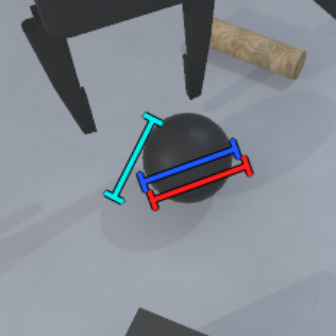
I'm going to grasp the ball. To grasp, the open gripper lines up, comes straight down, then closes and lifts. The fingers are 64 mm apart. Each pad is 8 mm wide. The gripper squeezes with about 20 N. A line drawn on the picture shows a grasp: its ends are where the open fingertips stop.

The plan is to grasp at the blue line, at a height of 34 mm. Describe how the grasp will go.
It's held firmly, and lifts cleanly.
